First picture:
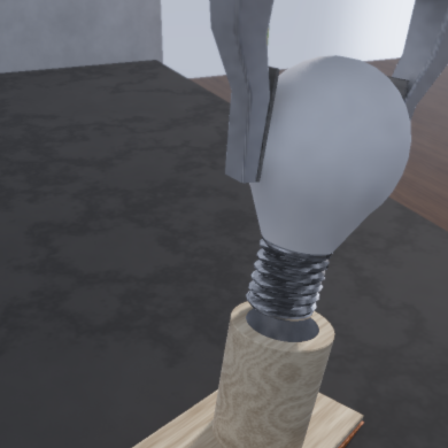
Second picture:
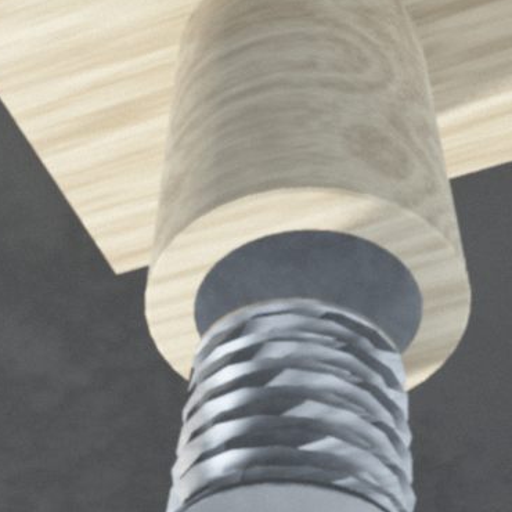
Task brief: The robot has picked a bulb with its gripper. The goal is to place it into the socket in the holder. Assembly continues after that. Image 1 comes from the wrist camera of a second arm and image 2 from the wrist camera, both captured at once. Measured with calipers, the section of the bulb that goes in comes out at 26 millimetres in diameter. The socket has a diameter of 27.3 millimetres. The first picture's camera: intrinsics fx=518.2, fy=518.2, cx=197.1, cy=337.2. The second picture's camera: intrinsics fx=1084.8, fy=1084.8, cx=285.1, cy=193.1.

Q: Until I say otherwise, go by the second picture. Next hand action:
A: Tilt the bulb's tail end 3° right, pivoting on its leading end. Shift the bulb 1 mm right and 5 mm toward the camera. Then slide it straight in.
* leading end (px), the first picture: (279, 305)
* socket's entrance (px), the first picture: (282, 322)
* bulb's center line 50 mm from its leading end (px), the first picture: (317, 169)
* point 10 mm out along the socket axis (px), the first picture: (288, 298)
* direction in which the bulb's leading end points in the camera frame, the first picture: [-0.17, 0.85, 0.49]
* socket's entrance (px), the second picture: (308, 314)
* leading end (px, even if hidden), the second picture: (298, 370)
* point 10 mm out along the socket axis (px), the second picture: (310, 379)
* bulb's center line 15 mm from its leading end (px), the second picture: (292, 474)
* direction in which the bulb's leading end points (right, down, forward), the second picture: [0.05, -0.62, 0.78]
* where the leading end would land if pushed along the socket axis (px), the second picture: (297, 342)
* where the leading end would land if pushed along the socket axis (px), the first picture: (277, 316)
